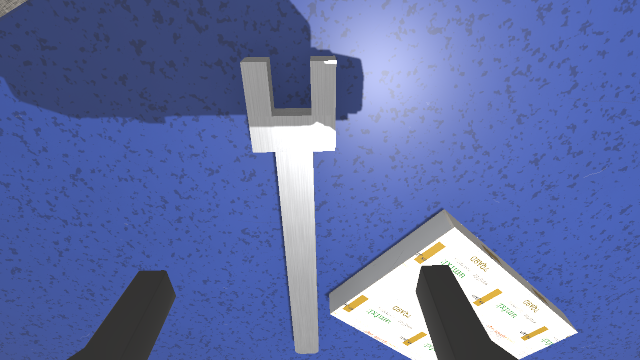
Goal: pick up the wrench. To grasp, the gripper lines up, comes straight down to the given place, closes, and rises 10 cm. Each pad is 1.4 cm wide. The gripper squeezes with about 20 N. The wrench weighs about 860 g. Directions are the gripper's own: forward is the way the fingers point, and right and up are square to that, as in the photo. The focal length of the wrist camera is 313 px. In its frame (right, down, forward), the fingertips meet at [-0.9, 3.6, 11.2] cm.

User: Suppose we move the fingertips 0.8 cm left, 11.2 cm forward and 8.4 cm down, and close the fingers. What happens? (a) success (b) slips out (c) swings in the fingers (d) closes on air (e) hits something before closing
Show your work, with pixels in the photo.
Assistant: Open fingertips: [243, 241] and [353, 239]
Their height above the table: 0.6 cm
Way in: clear.
The fingers overlap it by 0.8 cm from their tips.
Width at the pads: 2.3 cm
Once gripped, the pads press on it head-on.
Weight: about 860 g
Center of mass: [300, 233], 0.8 cm horizontally from the middle of where it's gripped
The pads can hold that.
Answer: a

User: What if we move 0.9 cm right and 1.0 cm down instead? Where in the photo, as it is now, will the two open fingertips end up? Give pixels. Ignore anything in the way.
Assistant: [201, 300] and [437, 296]

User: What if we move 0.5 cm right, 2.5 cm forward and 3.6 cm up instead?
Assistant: [185, 162] and [426, 157]
